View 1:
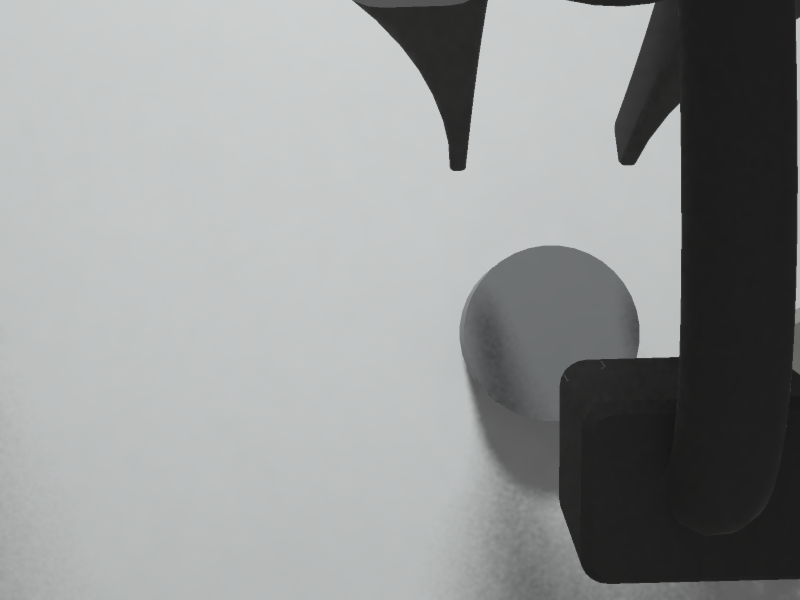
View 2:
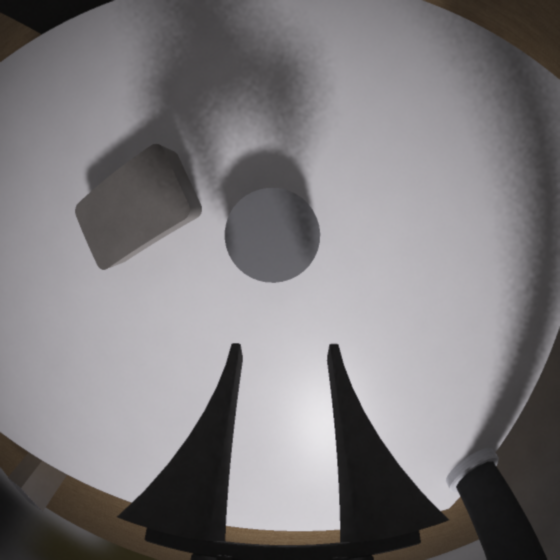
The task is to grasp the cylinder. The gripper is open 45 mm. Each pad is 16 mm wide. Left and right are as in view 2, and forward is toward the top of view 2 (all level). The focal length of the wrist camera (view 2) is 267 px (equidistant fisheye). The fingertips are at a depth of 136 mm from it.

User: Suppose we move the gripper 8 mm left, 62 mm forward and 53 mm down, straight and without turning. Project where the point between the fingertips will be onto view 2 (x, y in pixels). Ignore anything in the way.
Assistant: (272, 224)

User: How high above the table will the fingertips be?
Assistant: 13 mm

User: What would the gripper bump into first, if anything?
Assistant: The cylinder

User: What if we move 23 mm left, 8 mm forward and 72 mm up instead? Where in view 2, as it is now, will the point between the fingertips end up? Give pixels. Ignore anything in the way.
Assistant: (203, 446)

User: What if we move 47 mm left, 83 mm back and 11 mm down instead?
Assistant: (219, 436)
